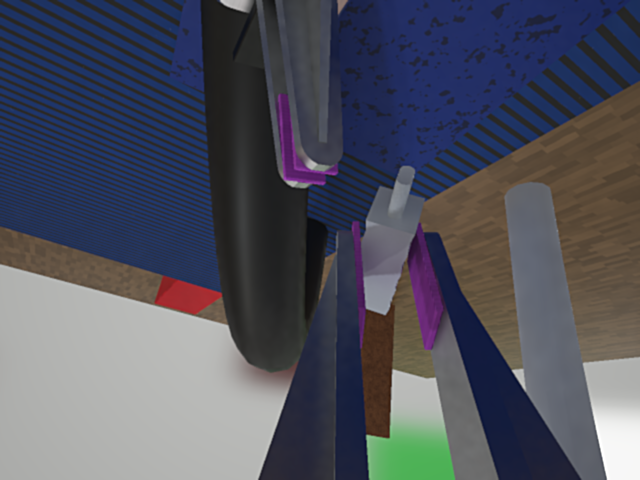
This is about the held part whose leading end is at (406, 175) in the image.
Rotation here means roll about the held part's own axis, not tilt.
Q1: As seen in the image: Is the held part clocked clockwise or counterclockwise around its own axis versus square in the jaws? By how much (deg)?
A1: 18 degrees clockwise
